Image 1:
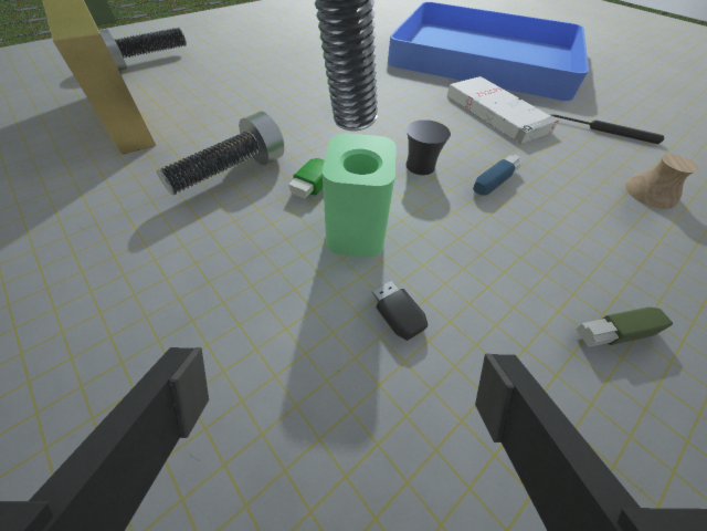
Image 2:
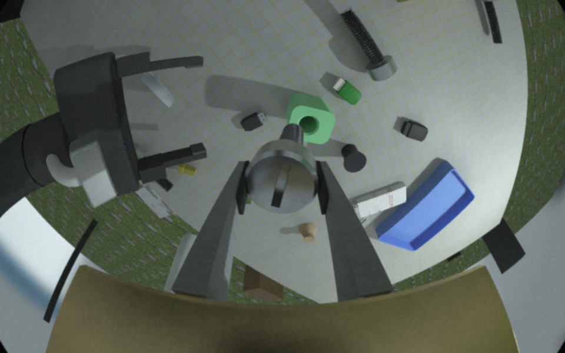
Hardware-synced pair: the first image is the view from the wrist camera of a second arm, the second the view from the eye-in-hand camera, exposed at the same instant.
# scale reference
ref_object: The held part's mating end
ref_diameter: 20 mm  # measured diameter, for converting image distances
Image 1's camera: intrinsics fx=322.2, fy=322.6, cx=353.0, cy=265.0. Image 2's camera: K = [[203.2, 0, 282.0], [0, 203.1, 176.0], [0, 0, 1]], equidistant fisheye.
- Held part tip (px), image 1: (355, 117)
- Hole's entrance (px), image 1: (361, 161)
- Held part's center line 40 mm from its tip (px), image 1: (345, 11)
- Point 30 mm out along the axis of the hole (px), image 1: (364, 108)
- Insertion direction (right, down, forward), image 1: [-0.03, 0.61, 0.79]
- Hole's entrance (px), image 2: (308, 125)
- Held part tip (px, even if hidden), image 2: (293, 133)
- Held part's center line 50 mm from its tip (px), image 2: (288, 154)
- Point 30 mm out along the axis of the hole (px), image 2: (311, 137)
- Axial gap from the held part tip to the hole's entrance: 35.0 mm
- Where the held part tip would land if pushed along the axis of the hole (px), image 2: (291, 119)
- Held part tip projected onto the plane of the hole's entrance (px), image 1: (353, 182)
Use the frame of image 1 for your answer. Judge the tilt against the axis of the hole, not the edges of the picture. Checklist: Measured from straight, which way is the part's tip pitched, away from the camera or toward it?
The tip is pitched 8° away from the camera.
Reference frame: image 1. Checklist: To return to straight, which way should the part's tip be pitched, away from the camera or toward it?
The tip should be pitched 8° toward the camera.
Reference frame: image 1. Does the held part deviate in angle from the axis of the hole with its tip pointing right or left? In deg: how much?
Right, 7 deg
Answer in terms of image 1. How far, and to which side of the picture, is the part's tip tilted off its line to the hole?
7° to the right
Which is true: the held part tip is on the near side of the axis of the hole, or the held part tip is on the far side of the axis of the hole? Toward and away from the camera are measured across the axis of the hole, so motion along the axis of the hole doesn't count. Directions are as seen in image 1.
Near side
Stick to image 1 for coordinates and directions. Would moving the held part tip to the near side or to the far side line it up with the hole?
Far side
